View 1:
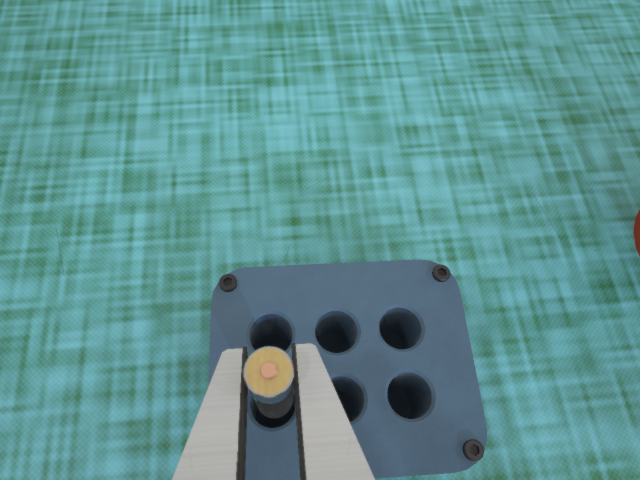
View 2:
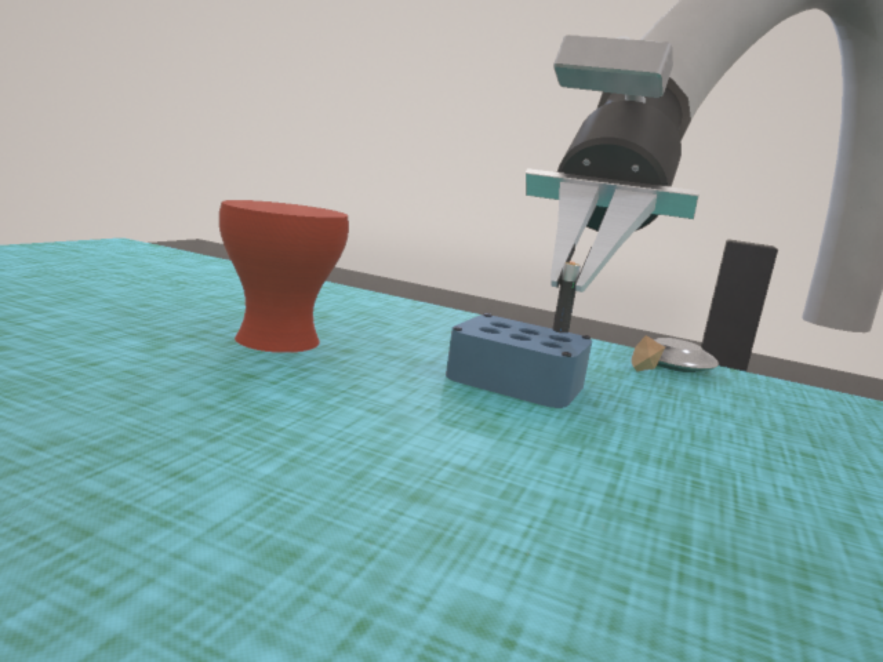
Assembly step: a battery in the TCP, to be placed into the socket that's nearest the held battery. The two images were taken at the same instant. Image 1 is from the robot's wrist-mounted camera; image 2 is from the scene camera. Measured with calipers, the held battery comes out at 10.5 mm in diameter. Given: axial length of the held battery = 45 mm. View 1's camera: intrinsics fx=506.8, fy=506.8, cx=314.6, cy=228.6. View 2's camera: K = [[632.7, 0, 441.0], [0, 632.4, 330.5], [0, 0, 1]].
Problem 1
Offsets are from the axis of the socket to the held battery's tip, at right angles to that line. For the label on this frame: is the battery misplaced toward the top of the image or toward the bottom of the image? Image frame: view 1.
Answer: Top
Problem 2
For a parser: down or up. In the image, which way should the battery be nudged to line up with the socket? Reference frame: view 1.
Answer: down
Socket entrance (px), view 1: (272, 403)
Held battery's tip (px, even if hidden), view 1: (274, 398)
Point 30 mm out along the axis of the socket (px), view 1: (268, 388)
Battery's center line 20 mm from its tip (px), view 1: (272, 388)
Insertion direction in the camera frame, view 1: [-0.04, 0.43, 0.90]
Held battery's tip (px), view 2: (560, 331)
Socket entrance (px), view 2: (560, 338)
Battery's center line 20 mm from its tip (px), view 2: (565, 301)
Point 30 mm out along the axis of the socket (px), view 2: (568, 293)
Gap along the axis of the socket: 5 mm
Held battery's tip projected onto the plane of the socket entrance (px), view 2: (559, 338)
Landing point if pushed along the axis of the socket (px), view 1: (275, 401)
